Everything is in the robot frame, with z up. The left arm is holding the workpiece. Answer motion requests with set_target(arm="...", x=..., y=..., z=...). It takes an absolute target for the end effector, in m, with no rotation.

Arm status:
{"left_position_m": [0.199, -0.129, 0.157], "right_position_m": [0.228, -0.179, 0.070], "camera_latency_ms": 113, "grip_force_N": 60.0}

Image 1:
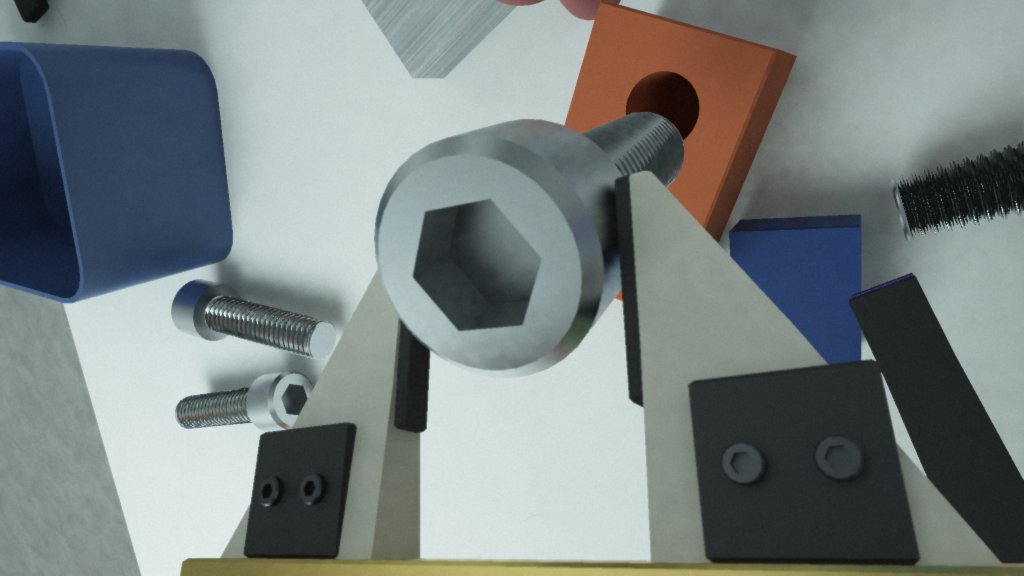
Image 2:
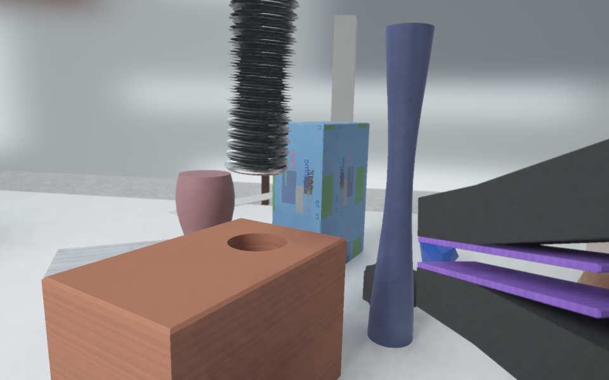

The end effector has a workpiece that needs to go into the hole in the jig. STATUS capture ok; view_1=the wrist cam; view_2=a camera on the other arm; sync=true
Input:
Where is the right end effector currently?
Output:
[0.228, -0.179, 0.070]
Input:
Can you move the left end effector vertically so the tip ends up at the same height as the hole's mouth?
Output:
set_target(arm="left", x=0.199, y=-0.129, z=0.131)
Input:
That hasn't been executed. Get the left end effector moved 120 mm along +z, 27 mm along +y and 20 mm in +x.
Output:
set_target(arm="left", x=0.219, y=-0.102, z=0.277)
